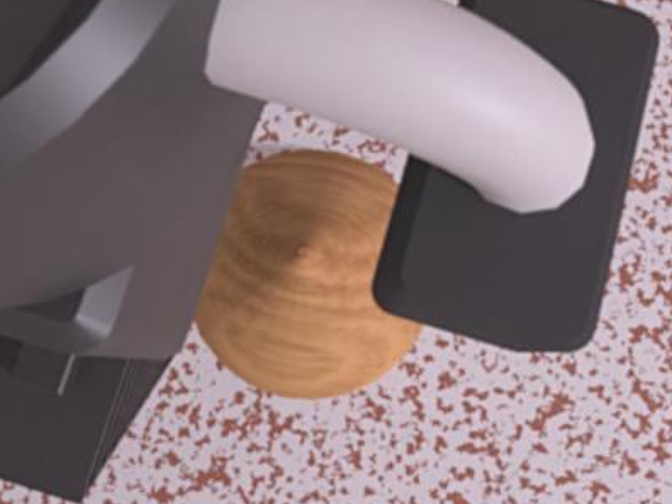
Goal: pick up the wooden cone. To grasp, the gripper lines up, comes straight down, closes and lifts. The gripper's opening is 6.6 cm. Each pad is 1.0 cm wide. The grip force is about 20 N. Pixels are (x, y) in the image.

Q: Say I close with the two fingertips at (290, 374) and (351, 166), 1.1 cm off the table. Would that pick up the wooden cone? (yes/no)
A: no
